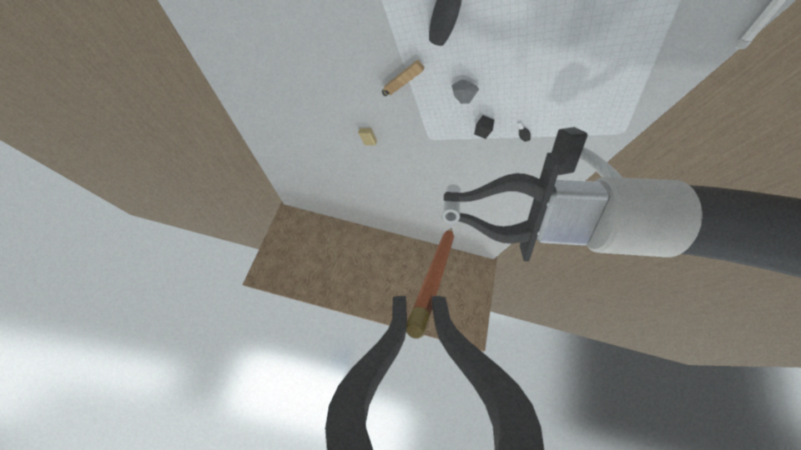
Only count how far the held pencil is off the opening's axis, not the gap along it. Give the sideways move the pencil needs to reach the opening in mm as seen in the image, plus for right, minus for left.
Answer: -1.5 mm
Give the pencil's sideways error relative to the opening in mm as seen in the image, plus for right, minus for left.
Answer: +1.5 mm
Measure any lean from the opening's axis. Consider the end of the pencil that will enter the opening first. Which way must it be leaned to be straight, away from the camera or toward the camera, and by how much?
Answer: Toward the camera, 17°
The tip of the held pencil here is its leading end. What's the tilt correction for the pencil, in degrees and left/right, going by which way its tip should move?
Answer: 5° left
